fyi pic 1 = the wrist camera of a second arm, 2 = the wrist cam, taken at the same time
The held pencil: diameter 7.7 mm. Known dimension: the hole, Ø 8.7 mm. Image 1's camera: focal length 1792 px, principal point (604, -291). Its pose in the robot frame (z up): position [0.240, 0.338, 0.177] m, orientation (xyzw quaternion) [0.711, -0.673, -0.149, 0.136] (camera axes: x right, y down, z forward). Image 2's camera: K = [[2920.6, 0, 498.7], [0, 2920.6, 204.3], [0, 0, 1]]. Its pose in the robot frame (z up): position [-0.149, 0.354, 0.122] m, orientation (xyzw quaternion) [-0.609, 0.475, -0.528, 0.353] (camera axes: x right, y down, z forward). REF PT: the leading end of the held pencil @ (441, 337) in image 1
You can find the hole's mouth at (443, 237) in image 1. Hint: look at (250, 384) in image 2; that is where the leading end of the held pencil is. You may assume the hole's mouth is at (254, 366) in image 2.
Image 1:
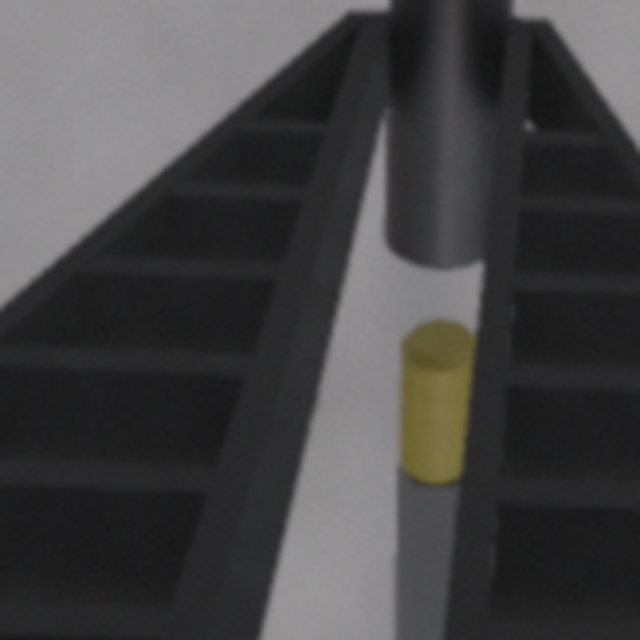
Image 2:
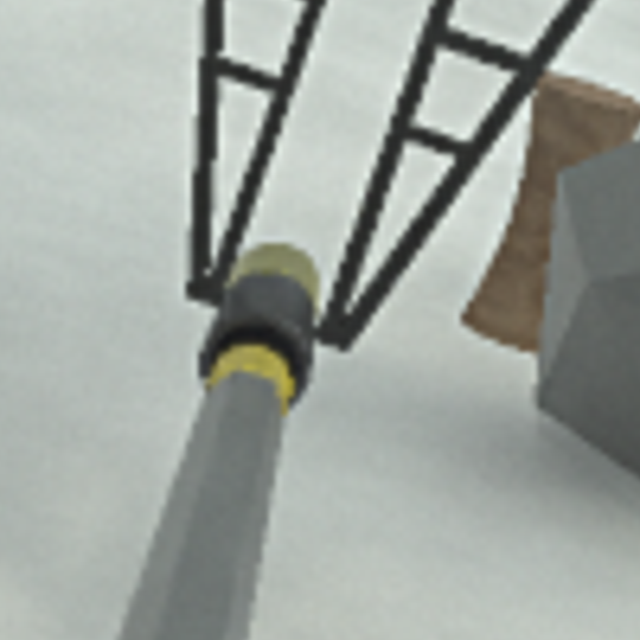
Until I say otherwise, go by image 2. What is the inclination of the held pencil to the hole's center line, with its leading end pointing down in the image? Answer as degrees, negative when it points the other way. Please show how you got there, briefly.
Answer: Leading end at (250, 384)
50 mm back along its center line: (224, 483)
If it were straight, that would be at (224, 483)
The difference has a component of 0.1 px down in the image
At about 12.7 px/mm, that's 0.1 / 12.7 = 0.0 mm
Its back end leans asin(0.0 / 50) = 0° that way
Final answer: 0
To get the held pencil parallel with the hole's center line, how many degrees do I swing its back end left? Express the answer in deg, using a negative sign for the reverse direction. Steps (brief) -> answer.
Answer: Leading end at (250, 384)
50 mm back along its center line: (224, 483)
If it were straight, that would be at (224, 483)
The difference has a component of 0.1 px right
At about 12.91 px/mm, that's 0.1 / 12.91 = 0.0 mm
Its back end leans asin(0.0 / 50) = 0° that way
Final answer: 0
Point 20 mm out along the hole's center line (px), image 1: (438, 420)
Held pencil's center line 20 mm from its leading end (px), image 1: (435, 513)
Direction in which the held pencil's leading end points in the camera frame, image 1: [0.05, -0.96, -0.28]
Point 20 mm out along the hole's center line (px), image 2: (246, 398)
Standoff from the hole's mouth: 10.8 mm
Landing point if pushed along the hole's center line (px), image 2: (254, 367)
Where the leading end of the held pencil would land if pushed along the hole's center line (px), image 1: (444, 237)
